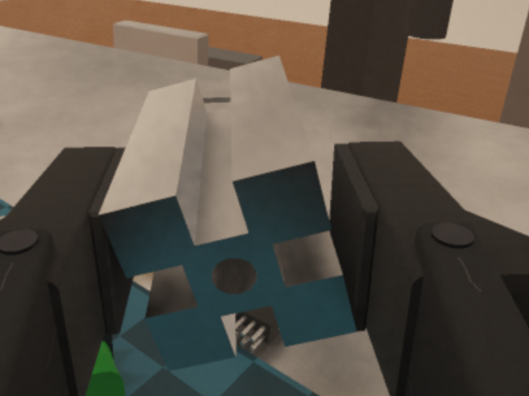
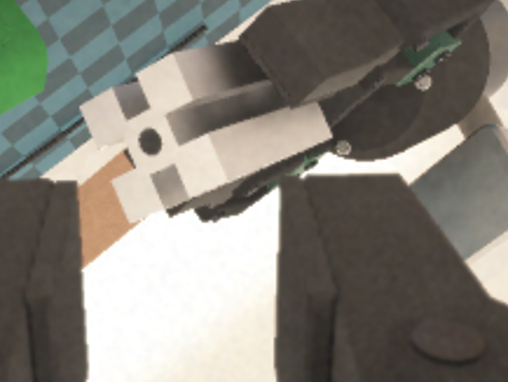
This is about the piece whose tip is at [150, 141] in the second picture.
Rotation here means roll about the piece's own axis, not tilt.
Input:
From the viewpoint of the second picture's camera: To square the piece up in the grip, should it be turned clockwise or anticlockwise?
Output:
anticlockwise
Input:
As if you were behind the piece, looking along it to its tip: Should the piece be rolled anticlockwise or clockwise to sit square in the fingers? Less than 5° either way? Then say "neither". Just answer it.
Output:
clockwise
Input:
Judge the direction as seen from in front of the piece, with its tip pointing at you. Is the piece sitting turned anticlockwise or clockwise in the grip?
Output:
clockwise
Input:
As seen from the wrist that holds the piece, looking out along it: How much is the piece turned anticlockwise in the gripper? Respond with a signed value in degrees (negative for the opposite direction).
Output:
15
